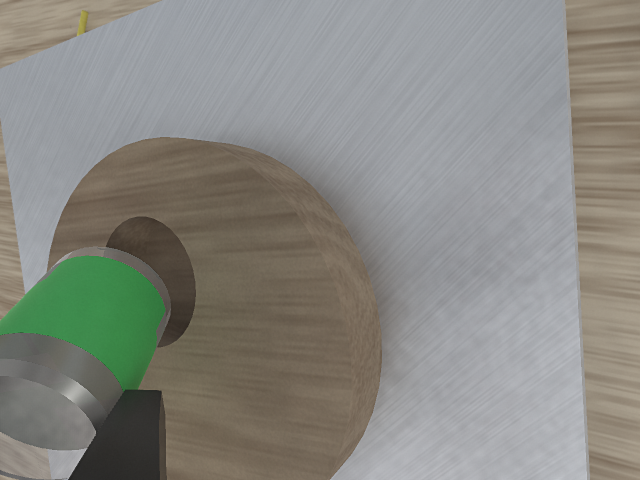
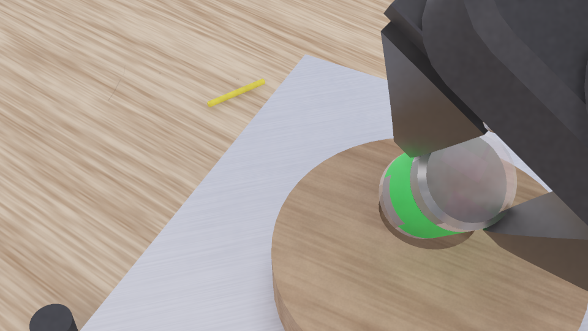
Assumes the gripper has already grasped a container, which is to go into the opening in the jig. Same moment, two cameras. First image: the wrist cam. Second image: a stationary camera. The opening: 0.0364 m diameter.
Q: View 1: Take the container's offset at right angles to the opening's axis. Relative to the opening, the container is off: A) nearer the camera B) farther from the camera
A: B
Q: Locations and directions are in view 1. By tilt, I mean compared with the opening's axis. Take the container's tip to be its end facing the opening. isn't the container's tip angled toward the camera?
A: no
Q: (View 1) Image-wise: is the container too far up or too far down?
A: Too far down
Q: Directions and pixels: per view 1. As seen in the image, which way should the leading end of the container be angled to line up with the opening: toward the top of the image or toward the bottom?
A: bottom
